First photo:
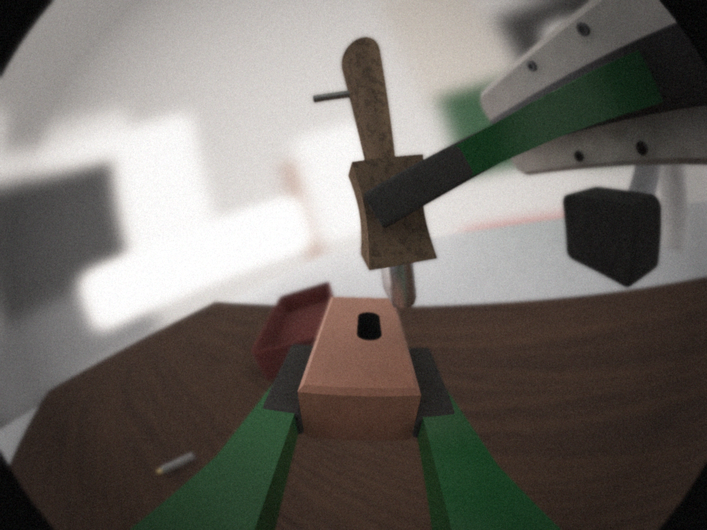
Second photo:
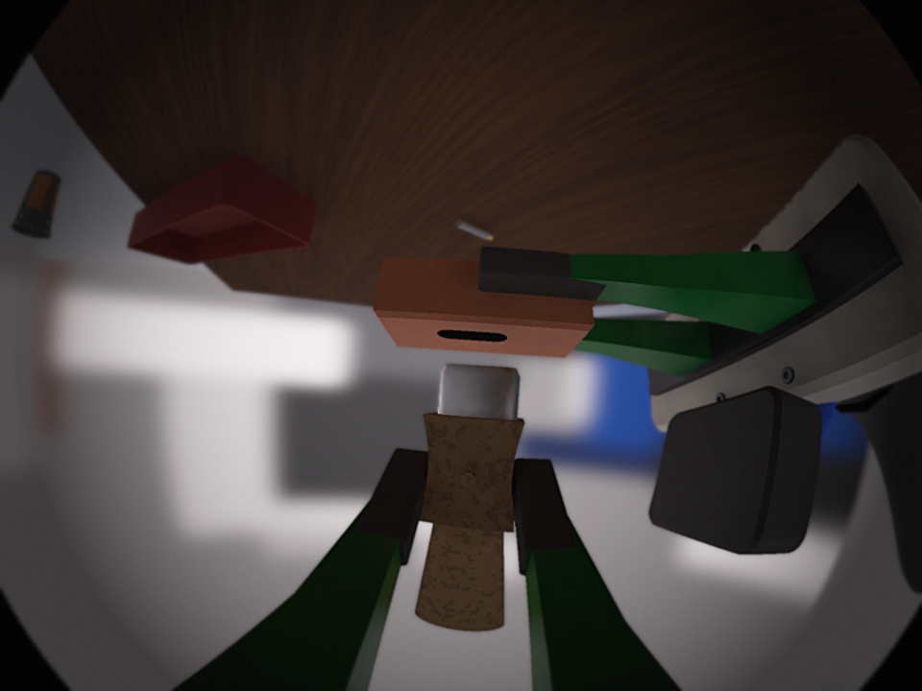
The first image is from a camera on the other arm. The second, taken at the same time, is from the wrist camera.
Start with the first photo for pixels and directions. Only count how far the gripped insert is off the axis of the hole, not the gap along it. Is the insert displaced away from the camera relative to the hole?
No
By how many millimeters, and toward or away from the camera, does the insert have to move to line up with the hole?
2.0 mm away from the camera.
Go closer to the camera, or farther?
Farther.
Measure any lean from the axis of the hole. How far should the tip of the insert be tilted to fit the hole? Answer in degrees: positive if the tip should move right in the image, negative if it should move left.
-10.1°
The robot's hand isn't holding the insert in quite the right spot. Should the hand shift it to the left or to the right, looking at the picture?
It should shift it to the left.
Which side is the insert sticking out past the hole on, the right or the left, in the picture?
right
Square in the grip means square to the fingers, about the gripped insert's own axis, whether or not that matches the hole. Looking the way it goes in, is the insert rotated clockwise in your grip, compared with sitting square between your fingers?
No
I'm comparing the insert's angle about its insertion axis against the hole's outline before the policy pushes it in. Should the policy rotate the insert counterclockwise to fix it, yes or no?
No.
